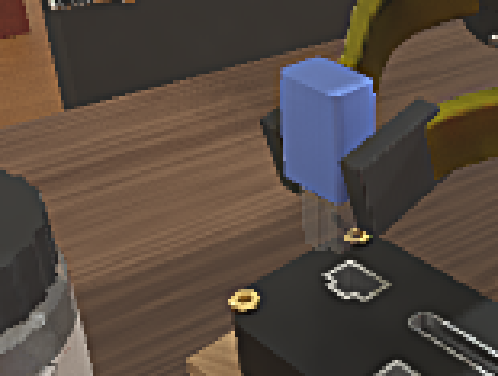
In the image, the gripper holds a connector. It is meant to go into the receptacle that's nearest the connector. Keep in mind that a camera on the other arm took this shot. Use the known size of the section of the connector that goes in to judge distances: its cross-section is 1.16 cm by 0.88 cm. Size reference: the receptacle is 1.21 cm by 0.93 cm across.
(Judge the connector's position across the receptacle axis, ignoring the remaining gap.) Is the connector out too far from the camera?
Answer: No
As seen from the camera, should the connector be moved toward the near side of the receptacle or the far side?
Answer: far
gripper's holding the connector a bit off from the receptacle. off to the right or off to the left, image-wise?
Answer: to the left
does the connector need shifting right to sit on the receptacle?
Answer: yes
